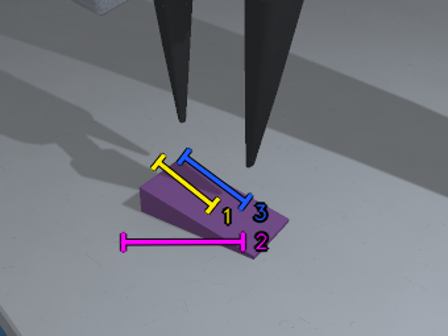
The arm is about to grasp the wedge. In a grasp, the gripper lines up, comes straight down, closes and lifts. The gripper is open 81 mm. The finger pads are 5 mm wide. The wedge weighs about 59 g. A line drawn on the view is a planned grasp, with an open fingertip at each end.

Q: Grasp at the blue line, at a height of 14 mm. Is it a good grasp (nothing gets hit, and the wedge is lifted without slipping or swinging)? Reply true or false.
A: false
